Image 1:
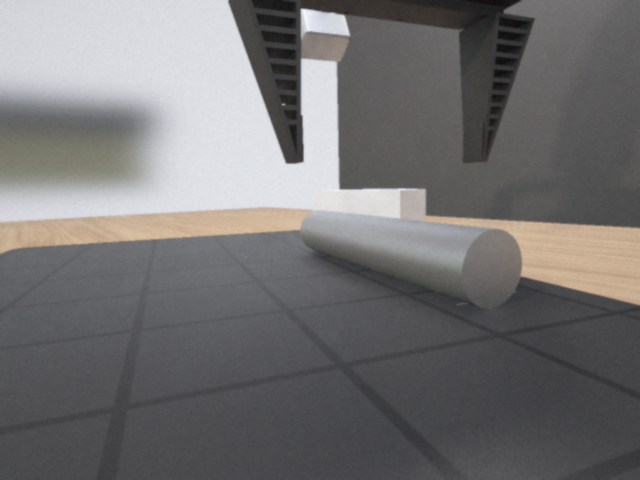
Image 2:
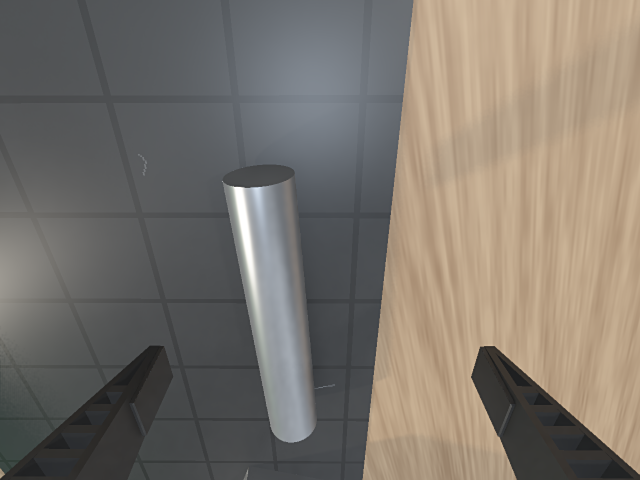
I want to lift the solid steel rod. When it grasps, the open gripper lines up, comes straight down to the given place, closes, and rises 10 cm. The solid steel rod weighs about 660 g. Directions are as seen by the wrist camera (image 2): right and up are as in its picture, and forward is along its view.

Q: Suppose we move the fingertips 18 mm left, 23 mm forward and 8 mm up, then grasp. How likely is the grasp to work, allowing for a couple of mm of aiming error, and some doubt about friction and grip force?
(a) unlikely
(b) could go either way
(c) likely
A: a

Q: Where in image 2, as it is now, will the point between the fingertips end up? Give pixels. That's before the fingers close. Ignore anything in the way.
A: (278, 324)

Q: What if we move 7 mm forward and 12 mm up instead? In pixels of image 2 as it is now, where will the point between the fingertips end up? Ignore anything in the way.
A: (321, 323)

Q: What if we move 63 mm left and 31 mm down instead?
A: (140, 449)

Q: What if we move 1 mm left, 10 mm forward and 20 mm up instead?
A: (318, 300)
